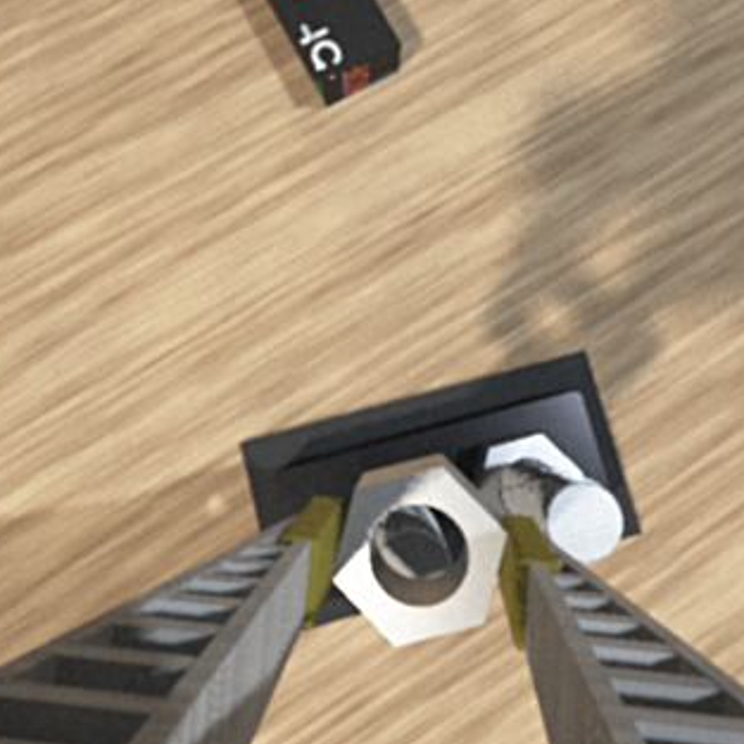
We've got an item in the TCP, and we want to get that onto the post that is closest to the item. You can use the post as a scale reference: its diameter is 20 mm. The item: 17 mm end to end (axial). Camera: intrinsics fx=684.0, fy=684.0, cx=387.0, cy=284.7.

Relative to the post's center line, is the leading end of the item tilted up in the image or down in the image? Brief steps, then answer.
Leading end at [420, 532]
10 mm back along its center line: [419, 545]
If it were straight, that would be at [423, 541]
The difference has a component of 3.9 px down in the image
At about 4.9 px/mm, that's 3.9 / 4.9 = 0.8 mm
Its rear end leans asin(0.8 / 10) = 5° that way, so its leading end points up in the image
Answer: Up
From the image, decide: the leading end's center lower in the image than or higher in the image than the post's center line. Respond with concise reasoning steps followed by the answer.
Leading end at [420, 532], post at [413, 570]
Gap along the axis ≈ 11.1 mm
Pushed straight on, it lands at [417, 523]
Its miss has a component of 47.2 px up in the image
Scale that way ≈ 4.32 px/mm
Offset = 47.2 / 4.32 = 10.9 mm
Answer: Higher
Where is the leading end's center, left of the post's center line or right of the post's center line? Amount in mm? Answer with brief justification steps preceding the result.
Leading end at [420, 532], post at [413, 570]
Gap along the axis ≈ 11.1 mm
Pushed straight on, it lands at [417, 523]
Its miss has a component of 4.4 px right
Scale that way ≈ 4.11 px/mm
Offset = 4.4 / 4.11 = 1.1 mm
Answer: 1.1 mm right
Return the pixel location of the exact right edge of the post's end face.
[450, 570]
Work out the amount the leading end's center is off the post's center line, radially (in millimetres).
11.0
